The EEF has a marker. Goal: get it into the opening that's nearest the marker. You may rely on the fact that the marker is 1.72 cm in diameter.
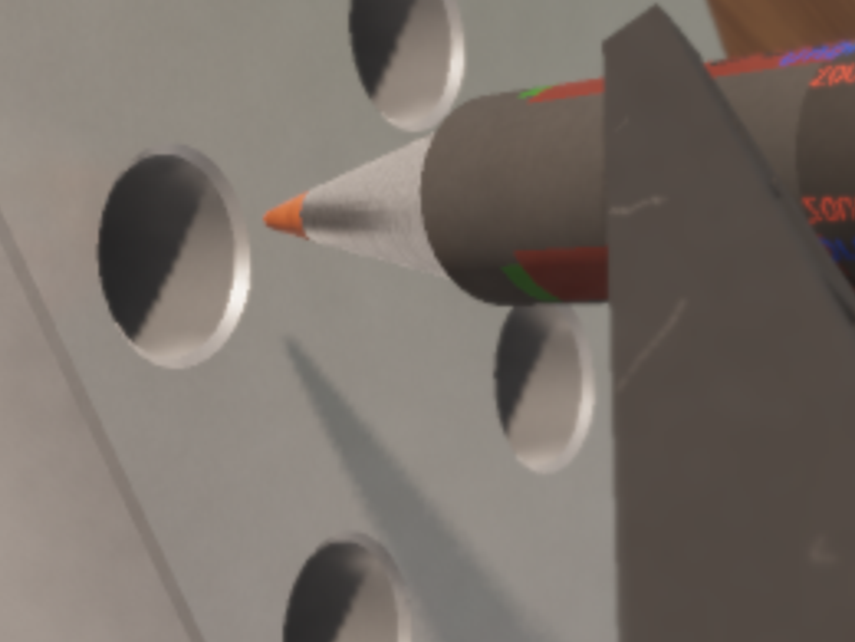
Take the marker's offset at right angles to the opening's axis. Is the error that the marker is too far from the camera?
Yes
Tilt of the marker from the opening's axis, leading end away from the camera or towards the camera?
away
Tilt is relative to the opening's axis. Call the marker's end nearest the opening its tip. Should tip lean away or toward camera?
toward
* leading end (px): (271, 219)
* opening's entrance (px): (176, 254)
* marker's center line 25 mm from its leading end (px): (441, 204)
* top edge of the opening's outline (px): (170, 153)
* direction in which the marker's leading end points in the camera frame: [-0.56, 0.12, 0.82]
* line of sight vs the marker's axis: 35°
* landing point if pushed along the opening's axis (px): (193, 225)
